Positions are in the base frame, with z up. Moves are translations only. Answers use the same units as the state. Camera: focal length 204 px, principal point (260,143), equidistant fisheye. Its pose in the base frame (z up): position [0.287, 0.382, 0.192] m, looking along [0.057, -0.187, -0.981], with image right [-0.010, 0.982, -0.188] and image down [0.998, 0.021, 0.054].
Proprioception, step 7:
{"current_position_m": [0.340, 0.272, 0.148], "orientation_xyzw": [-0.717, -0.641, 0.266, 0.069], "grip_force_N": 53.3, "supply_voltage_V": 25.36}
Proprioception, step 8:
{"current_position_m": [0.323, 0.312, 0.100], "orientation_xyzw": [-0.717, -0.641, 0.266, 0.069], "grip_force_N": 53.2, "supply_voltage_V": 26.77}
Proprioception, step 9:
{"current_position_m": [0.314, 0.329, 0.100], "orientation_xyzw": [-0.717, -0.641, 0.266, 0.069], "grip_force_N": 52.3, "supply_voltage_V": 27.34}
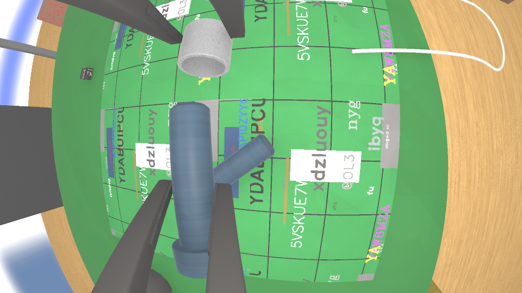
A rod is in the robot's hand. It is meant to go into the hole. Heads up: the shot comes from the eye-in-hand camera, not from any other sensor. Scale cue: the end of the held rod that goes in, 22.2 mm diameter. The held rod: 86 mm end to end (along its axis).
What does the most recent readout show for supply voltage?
27.34 V

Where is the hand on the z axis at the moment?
0.100 m

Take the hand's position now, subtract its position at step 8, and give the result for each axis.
[-0.009, 0.017, 0.000]
